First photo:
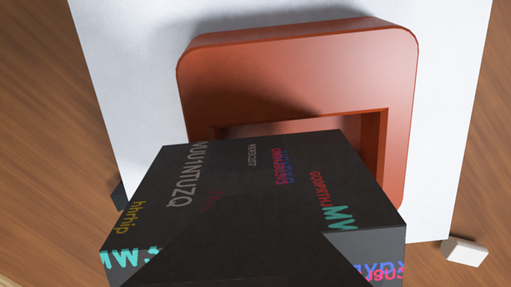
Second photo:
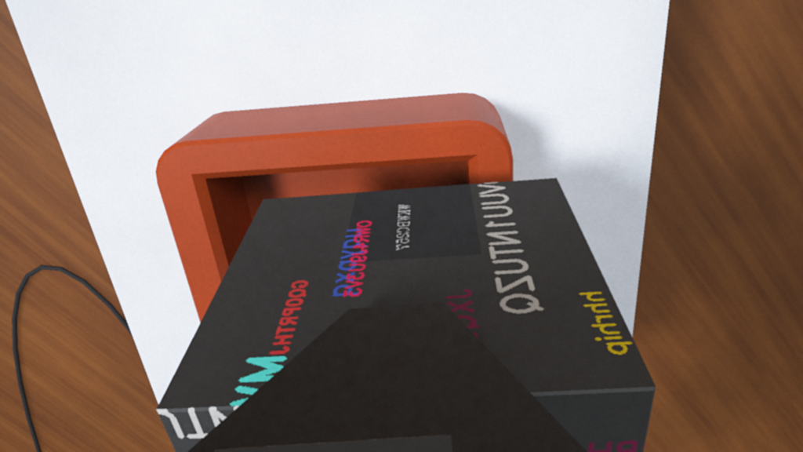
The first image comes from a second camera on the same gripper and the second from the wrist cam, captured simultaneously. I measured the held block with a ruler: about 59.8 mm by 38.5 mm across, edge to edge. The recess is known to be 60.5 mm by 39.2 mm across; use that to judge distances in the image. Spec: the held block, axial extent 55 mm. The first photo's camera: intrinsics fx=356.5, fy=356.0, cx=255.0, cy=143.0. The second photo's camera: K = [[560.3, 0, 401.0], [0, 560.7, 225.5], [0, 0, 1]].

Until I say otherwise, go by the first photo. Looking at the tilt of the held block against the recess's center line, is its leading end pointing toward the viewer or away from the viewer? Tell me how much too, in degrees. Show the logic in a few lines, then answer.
If it were straight, the held block would be seen about 33° from end-on
It's seen about 29° from end-on
Its tail end leans 33 - 29 = 4° toward the viewer, so its leading end points away from the viewer
=> 4 degrees away
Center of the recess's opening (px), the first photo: (300, 169)
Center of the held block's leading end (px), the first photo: (256, 186)
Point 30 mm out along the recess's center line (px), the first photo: (315, 219)
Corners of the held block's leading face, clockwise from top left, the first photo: (162, 145), (339, 128), (340, 224), (182, 238)
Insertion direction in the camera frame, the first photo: [-0.05, -0.44, 0.90]
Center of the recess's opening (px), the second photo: (344, 249)
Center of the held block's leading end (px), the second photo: (415, 265)
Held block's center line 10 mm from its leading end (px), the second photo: (414, 293)
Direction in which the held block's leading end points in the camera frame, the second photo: [0.03, -0.51, 0.86]
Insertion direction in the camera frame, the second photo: [0.06, -0.45, 0.89]
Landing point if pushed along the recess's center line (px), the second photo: (416, 246)
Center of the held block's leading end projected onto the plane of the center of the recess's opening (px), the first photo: (255, 173)
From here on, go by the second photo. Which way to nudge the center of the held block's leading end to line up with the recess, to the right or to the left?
Left
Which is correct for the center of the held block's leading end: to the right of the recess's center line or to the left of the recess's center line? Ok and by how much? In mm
16.6 mm right
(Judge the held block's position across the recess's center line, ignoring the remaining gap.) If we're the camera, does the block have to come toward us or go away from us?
away from us
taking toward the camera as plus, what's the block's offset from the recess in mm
+4.7 mm
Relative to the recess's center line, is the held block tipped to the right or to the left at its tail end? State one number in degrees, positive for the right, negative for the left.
+2
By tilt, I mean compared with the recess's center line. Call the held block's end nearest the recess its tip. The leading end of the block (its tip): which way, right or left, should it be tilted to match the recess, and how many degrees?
Right, 2°
